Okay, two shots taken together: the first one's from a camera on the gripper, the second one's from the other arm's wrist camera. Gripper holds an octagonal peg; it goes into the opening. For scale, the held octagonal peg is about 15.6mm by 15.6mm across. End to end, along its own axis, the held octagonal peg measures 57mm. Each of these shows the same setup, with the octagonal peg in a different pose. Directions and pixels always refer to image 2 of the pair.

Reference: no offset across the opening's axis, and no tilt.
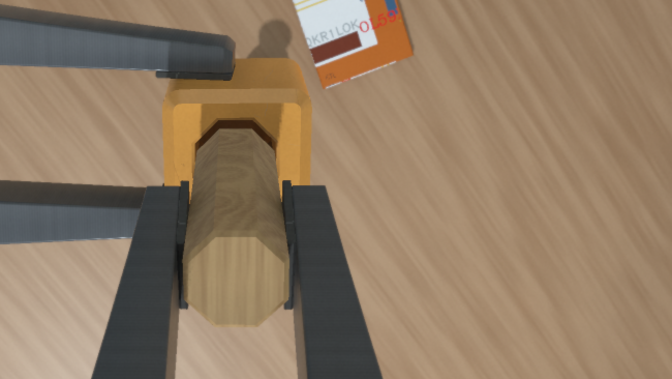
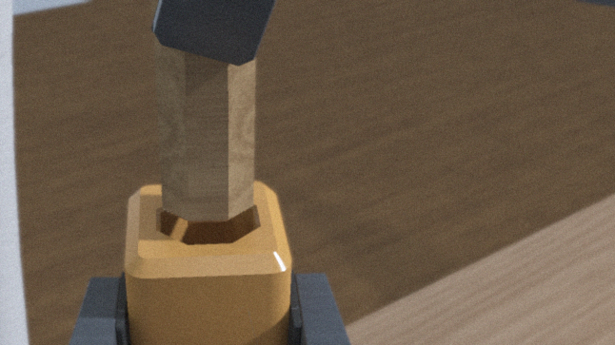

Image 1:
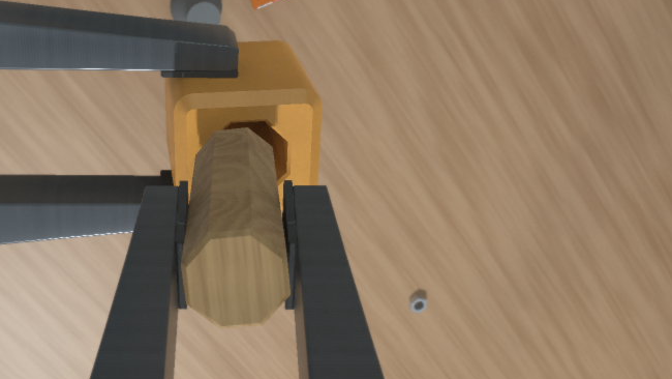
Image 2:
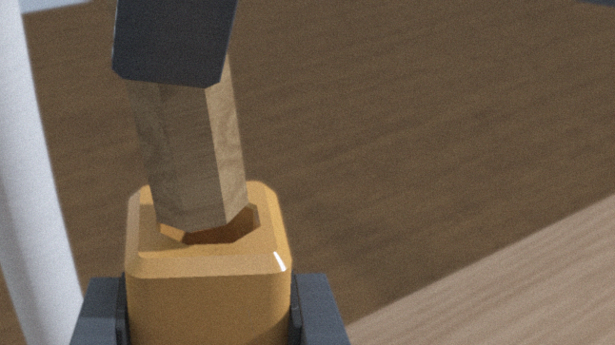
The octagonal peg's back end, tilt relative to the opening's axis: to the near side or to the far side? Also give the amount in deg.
7.6° to the near side
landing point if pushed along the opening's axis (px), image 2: [201, 226]

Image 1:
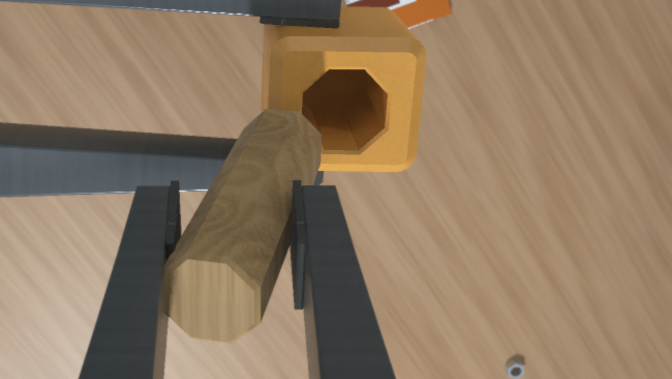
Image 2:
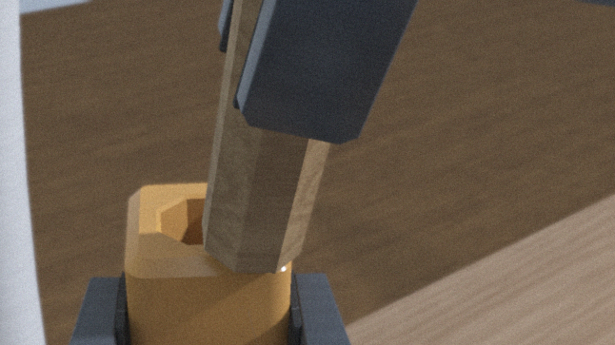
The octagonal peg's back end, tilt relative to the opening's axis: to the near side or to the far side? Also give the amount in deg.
13.9° to the near side
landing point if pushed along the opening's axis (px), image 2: [249, 252]

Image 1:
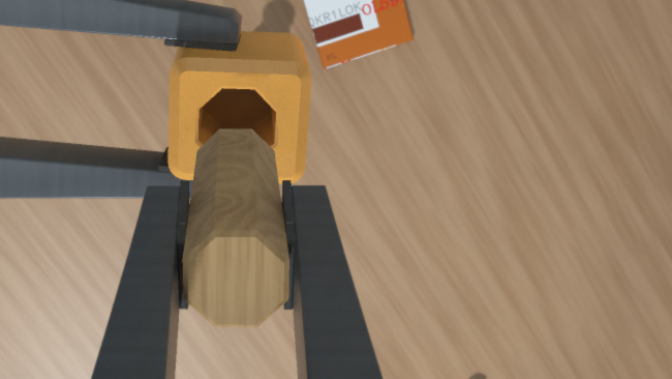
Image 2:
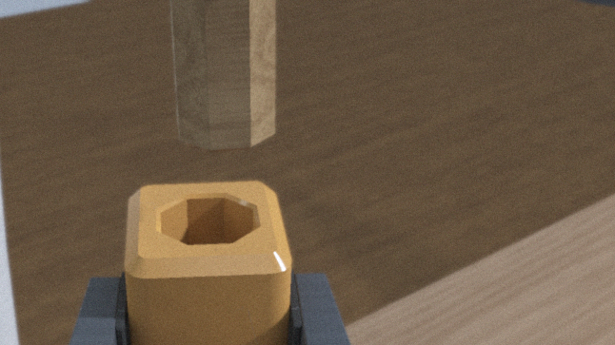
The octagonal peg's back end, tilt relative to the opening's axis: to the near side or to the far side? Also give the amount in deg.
0.5° to the far side
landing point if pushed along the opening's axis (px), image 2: [226, 216]
